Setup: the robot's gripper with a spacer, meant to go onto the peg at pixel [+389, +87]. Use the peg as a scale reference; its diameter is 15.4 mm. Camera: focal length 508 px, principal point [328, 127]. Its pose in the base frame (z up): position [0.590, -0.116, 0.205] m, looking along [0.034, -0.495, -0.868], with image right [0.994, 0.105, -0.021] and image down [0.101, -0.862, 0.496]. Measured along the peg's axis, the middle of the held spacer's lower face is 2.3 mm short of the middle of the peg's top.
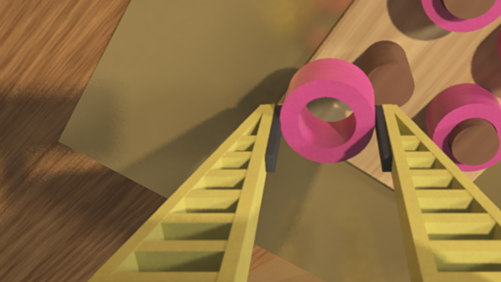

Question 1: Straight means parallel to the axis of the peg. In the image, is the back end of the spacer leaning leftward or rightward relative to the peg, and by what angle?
Leftward, 3°
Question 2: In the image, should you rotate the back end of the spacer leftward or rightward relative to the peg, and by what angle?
Rightward, 3°
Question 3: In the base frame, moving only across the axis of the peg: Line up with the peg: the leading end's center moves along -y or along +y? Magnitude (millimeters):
+y, 4.7 mm
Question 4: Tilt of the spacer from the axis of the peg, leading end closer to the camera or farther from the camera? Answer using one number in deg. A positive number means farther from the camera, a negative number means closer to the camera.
1
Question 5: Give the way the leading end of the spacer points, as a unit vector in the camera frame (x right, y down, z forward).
[0.07, -0.49, 0.87]
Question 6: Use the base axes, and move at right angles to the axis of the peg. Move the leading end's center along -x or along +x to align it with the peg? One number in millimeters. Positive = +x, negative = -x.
17.5
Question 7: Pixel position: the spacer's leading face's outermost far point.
[334, 135]
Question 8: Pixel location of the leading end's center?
[330, 98]
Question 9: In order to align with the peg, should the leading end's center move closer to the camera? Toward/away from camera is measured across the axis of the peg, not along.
Yes
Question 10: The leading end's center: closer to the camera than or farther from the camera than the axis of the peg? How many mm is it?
Farther, 1.0 mm
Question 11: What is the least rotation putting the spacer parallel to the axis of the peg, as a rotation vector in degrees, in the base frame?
[0, 3, 0]
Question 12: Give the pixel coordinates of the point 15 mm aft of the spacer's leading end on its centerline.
[327, 121]
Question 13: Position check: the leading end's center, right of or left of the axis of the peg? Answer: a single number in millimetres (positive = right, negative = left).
-18.1
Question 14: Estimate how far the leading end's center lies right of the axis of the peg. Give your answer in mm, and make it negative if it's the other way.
-18.1
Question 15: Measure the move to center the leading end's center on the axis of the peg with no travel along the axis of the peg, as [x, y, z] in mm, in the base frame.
[17.5, 4.7, 0.0]
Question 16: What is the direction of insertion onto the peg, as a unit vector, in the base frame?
[0.00, 0.00, -1.00]
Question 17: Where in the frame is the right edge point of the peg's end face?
[414, 85]
